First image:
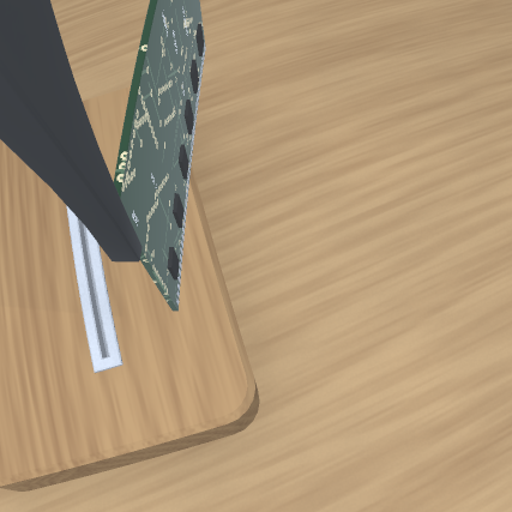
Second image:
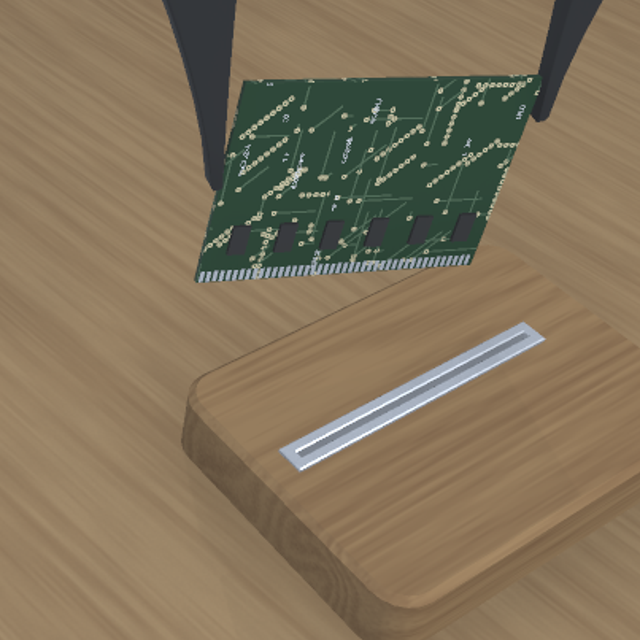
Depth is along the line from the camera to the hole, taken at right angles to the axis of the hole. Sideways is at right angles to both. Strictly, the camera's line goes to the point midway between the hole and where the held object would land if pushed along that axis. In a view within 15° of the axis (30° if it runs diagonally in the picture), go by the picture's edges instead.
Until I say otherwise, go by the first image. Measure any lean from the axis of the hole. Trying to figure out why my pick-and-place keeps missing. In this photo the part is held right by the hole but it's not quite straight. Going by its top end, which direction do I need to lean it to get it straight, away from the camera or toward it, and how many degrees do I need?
Away from the camera, 7°
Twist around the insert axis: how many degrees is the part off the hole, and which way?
19°, clockwise
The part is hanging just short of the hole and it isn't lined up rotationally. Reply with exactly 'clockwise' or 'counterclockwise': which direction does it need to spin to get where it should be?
counterclockwise
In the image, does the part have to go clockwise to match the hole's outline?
No.
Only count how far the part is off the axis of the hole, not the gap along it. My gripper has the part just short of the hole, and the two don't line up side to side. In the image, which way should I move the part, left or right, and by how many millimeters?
Left, 37.0 mm
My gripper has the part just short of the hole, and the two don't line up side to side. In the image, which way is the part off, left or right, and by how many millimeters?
Right, 37.0 mm
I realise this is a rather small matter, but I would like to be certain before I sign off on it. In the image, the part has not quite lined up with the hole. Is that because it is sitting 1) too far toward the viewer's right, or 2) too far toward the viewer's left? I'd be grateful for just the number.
1
